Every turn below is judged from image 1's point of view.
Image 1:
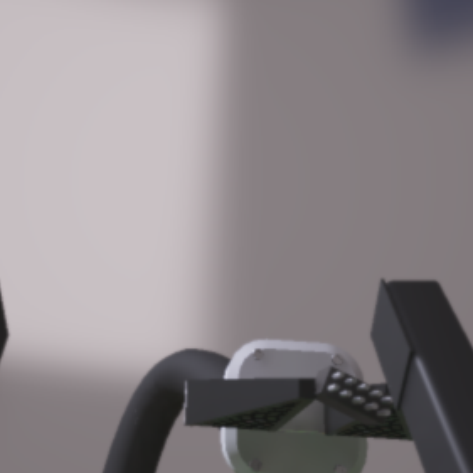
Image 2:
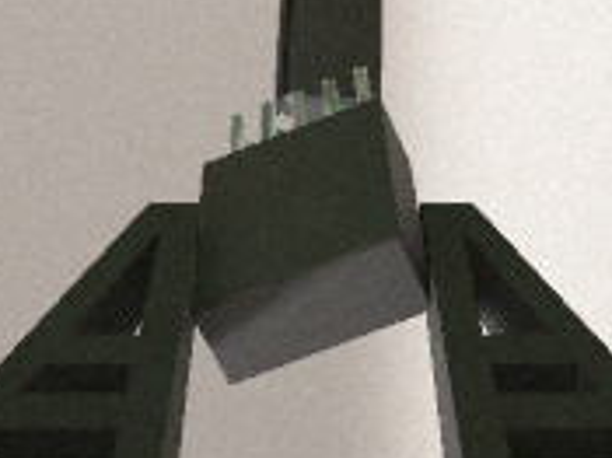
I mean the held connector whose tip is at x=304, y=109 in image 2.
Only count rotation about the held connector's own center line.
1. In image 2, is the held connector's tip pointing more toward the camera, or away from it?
Away
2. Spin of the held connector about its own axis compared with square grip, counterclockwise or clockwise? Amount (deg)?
Clockwise, 23 degrees
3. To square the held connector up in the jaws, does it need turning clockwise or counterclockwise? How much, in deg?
Counterclockwise, 23 degrees
